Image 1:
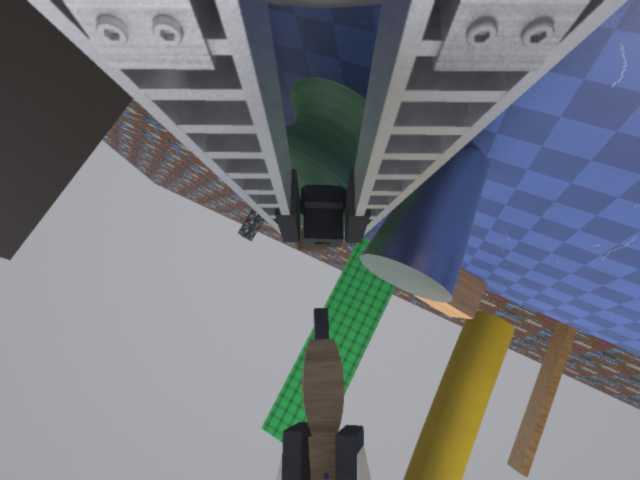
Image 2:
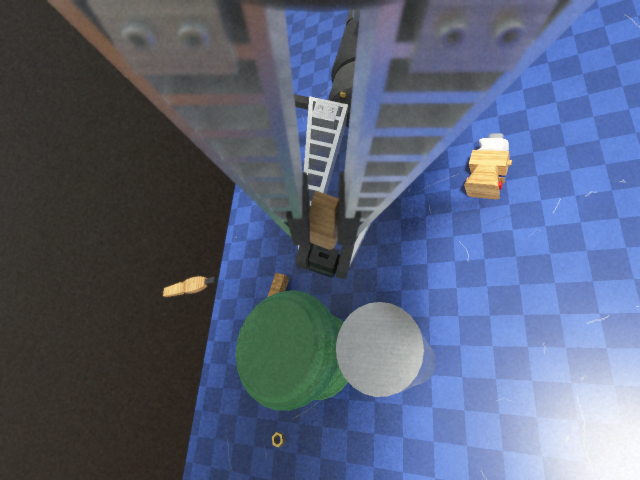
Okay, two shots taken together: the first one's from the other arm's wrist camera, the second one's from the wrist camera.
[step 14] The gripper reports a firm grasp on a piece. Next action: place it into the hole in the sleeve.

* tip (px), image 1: (320, 308)
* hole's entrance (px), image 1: (322, 243)
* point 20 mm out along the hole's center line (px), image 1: (321, 290)
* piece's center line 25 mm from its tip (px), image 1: (322, 372)
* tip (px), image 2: (321, 248)
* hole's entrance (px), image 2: (323, 255)
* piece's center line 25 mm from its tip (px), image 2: (322, 235)
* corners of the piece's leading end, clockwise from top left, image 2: (317, 244), (327, 248), (325, 252), (315, 248)
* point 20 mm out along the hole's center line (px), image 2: (323, 247)
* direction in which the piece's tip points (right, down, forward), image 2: [-0.02, 0.27, 0.96]
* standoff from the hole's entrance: 27.0 mm
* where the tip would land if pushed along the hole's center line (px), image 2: (322, 259)
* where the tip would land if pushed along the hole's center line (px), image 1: (321, 244)
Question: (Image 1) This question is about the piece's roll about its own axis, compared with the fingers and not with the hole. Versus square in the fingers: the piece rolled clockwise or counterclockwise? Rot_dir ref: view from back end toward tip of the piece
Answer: clockwise
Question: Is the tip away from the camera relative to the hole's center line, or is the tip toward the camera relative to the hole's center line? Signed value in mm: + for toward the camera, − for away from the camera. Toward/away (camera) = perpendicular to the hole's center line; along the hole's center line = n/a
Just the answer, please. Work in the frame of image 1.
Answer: -2.8
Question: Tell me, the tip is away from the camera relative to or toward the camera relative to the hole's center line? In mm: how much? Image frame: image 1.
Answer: 2.8 mm away
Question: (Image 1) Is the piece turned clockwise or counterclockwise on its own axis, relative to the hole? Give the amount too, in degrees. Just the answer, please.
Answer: 3° clockwise
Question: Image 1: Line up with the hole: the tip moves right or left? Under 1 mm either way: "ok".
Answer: ok
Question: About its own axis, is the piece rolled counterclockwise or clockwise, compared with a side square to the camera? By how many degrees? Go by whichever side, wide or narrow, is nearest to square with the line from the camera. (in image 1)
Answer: Unclear from this view: probably between 30° clockwise and 3° counterclockwise. A closer look or another angle would help.
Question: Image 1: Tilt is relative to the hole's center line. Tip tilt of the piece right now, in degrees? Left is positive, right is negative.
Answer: +2°
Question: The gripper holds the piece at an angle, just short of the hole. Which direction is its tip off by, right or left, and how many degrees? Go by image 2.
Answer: Left, 2 degrees
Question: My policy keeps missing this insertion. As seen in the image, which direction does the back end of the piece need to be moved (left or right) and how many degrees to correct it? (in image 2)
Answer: Left, 2 degrees
